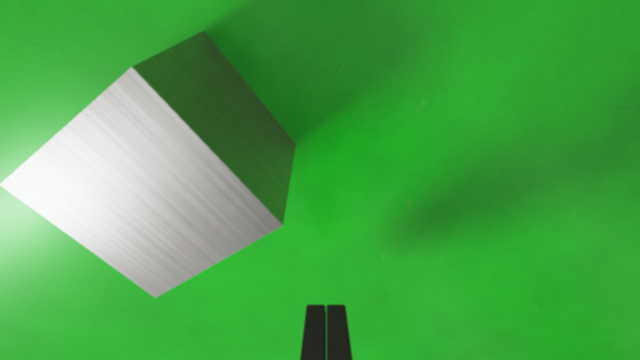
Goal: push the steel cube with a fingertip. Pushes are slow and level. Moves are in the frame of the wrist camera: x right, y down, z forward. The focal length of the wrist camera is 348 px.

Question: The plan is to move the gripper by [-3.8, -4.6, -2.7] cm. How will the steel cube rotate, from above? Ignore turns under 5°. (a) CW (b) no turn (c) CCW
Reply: b

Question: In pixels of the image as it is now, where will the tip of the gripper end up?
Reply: [197, 203]
